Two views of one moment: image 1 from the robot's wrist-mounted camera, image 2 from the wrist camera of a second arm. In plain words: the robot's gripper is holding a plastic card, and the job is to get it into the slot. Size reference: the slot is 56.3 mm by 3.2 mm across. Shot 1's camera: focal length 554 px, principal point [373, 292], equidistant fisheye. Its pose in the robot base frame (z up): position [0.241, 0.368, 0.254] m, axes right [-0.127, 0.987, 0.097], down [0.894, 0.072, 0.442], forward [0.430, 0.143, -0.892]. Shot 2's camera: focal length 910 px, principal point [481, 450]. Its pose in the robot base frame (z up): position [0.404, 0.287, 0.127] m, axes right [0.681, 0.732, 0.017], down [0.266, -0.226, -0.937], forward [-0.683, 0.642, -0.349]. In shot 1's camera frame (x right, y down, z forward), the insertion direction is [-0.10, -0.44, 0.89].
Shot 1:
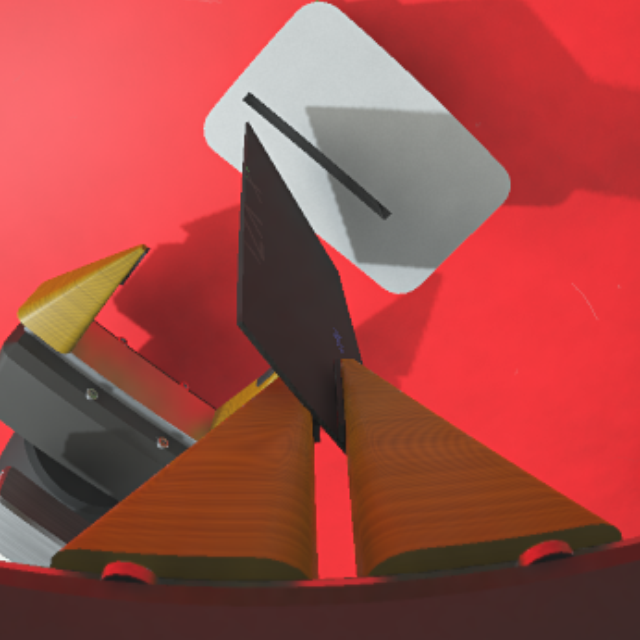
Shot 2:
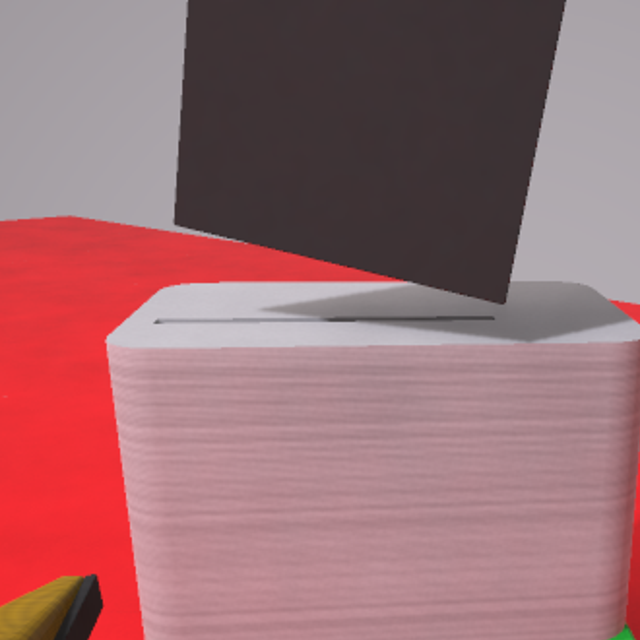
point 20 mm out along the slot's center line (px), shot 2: [323, 196]
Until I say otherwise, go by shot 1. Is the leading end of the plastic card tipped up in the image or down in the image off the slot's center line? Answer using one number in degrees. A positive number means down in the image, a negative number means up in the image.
-8.1
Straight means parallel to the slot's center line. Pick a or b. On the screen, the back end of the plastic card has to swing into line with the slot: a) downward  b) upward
b
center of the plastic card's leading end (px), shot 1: [295, 202]
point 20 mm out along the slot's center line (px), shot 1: [319, 173]
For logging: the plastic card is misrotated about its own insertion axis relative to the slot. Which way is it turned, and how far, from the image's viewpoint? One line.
clockwise 21.2 degrees
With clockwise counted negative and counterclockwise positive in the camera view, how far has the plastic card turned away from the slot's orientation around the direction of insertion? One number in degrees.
-21.2°
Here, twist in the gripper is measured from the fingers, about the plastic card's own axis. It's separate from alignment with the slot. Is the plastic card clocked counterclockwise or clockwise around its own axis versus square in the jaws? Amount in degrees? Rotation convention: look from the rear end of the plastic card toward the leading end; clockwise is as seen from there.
counterclockwise, 25.8 deg
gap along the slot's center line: 11 mm
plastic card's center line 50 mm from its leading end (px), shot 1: [312, 306]
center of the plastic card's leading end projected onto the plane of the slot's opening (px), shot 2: [337, 336]
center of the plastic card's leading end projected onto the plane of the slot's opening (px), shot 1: [296, 191]
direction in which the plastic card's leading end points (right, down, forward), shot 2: [-0.19, 0.91, 0.36]
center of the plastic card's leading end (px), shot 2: [334, 263]
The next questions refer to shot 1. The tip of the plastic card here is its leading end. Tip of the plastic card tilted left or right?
Left
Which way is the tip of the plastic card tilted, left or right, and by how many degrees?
Left, 5.4 degrees
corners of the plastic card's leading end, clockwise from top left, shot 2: [181, 227], [184, 226], [496, 302], [494, 303]
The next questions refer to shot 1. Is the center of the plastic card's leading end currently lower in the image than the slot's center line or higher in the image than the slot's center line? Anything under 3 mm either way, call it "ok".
lower
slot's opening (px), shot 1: [319, 157]
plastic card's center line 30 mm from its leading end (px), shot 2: [361, 51]
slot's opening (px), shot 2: [328, 319]
